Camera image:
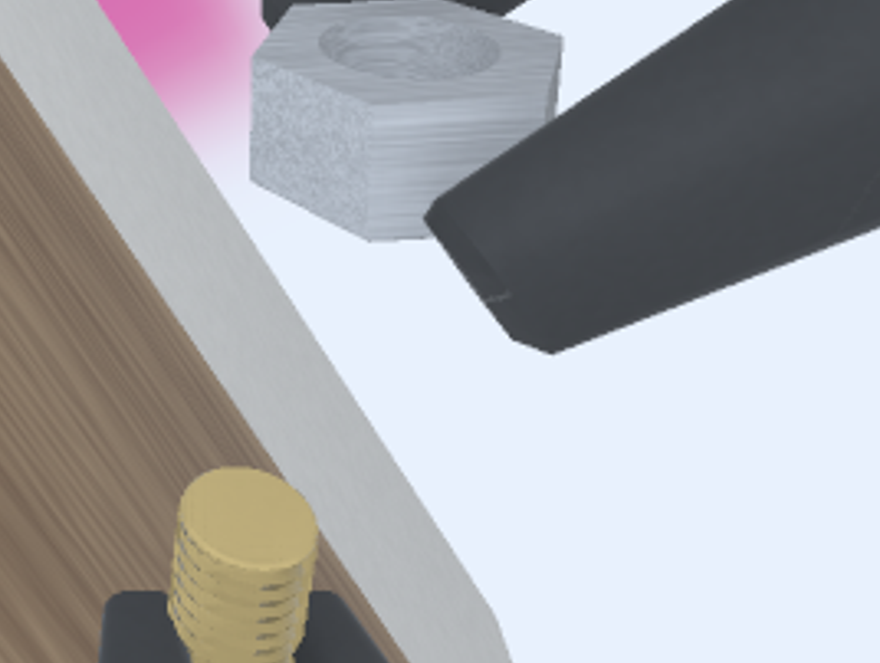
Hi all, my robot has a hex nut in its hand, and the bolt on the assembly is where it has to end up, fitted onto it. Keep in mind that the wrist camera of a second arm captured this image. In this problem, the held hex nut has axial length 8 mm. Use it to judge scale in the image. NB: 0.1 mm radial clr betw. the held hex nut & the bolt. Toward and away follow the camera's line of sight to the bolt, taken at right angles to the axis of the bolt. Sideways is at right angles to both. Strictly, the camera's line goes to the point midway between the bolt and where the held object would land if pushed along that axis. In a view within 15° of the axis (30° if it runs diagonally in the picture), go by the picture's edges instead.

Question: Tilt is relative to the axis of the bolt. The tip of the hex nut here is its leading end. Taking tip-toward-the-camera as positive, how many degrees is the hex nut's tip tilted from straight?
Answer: 4 degrees
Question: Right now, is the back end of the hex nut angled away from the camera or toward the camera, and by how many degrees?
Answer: Away from the camera, 4 degrees
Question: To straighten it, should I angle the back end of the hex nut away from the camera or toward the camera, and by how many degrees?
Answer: Toward the camera, 4 degrees
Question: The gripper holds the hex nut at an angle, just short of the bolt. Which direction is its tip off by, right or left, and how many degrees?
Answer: Right, 6 degrees
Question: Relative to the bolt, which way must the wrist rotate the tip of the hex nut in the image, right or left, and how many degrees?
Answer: Left, 6 degrees
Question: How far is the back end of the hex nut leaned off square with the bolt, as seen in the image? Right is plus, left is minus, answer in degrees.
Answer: -6°
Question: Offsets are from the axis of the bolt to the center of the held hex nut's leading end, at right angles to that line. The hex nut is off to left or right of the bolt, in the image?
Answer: Right
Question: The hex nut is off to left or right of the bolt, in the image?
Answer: Right
